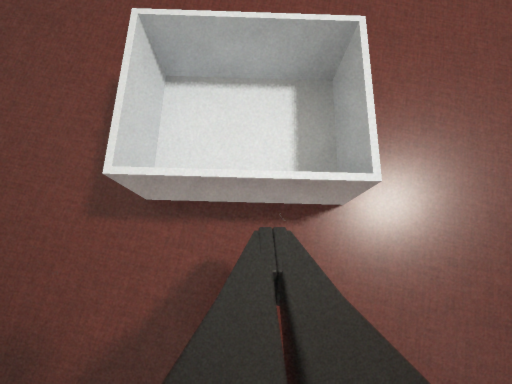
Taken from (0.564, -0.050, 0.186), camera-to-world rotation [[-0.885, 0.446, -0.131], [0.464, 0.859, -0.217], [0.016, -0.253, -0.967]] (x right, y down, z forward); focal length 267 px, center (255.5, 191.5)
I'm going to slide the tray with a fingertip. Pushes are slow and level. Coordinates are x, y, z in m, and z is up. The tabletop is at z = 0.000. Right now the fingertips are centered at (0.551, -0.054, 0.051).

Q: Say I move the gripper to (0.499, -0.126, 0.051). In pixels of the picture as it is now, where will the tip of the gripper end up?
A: (290, 89)

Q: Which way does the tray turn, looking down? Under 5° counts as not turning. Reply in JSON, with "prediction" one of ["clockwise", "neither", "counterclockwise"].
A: {"prediction": "counterclockwise"}
